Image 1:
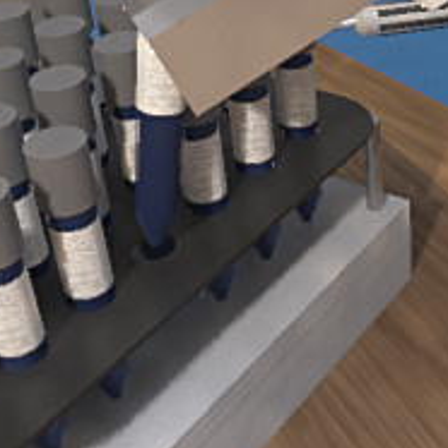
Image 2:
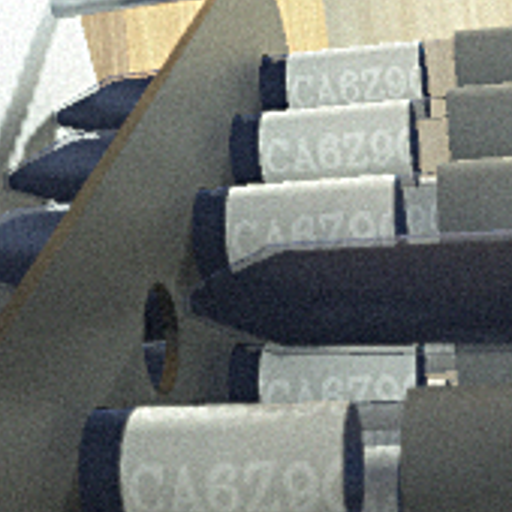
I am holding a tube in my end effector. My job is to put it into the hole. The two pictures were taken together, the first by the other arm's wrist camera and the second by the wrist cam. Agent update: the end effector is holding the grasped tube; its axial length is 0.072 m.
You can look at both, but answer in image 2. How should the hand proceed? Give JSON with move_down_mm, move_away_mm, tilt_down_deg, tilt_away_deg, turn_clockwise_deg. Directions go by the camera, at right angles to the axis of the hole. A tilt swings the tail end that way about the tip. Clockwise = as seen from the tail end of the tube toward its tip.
{"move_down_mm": 3.4, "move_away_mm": 0.2, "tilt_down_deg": -1, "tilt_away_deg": 11, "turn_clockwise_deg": 0}
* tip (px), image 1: (155, 244)
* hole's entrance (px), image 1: (152, 246)
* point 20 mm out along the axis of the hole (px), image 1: (139, 175)
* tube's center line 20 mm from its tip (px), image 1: (158, 168)
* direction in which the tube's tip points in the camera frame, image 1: [-0.12, 0.89, 0.44]
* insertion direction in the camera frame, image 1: [0.05, 0.85, 0.53]
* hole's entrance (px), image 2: (162, 339)
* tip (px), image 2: (187, 302)
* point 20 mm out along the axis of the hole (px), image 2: (366, 329)
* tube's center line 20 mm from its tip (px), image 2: (385, 295)
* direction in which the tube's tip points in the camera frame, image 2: [-0.83, 0.00, 0.56]
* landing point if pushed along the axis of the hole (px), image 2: (159, 304)
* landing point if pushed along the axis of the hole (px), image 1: (157, 253)
